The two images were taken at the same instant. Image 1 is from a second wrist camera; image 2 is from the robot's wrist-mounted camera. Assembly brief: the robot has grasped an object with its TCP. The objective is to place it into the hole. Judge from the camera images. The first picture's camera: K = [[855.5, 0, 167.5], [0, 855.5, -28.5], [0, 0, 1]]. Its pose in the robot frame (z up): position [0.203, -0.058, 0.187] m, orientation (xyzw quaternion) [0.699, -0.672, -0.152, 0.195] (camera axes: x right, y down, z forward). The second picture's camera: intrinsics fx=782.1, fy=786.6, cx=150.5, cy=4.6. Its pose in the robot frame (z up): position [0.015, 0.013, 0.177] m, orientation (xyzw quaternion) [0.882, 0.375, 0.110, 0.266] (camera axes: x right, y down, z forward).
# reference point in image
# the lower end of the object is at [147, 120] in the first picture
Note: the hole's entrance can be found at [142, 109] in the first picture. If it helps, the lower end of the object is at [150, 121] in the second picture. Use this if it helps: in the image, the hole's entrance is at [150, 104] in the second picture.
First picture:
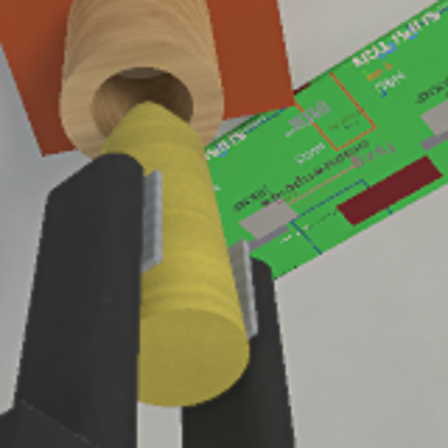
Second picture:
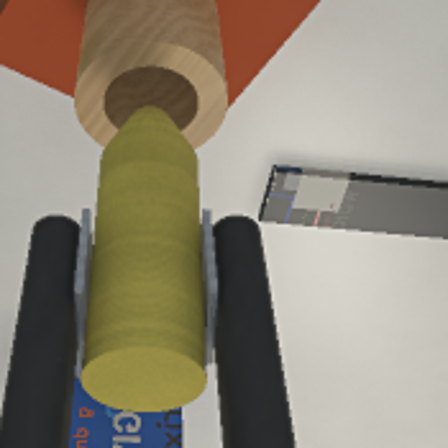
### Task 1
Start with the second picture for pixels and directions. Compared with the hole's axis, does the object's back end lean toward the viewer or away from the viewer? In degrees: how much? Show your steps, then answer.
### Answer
If it were straight, the object would be seen about 42° from end-on
It's seen about 45° from end-on
Its back end leans 45 - 42 = 3° away from the viewer, so its leading end points toward the viewer
Answer: away, 3°
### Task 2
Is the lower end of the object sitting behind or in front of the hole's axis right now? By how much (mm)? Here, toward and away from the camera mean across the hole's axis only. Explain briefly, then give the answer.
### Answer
The second picture: leading end at [150, 121], hole at [150, 104]
The first picture: leading end at [147, 120], hole at [142, 109]
Let g be the gap along the axis, d the offset away from the second picture's camera, and s the offset to the right in the second picture
s ≈ -0.1 mm
In the second picture it looks 3.6 mm out along the axis: 0.65 g + 0.76 d = 3.6
In the first picture it looks 2.2 mm out along the axis: 0.61 g - 0.53 d - 0.59 s = 2.2
Solving: g = 4.4 mm, d = 1.0 mm
Answer: behind, 1.0 mm
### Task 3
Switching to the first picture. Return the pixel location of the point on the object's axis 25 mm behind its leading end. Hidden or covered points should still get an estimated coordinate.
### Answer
[158, 206]
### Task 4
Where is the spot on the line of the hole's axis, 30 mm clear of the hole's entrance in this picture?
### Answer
[146, 216]
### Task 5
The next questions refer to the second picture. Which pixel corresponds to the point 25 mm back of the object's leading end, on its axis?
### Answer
[147, 217]
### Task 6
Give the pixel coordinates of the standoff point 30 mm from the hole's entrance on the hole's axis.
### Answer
[149, 210]
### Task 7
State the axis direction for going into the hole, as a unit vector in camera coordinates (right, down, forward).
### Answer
[0.01, -0.55, 0.83]
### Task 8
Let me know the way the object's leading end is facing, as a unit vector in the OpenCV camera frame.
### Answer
[0.02, -0.60, 0.80]
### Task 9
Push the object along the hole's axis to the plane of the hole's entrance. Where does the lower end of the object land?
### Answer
[150, 107]
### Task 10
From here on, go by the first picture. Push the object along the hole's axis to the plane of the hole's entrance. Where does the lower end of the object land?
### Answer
[146, 106]
